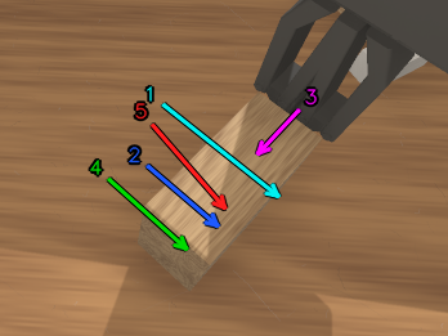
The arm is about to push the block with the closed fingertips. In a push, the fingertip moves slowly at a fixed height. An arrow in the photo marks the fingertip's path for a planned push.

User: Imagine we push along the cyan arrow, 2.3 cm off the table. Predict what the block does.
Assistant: It slides, and turns clockwise by about 55° (seen from above).
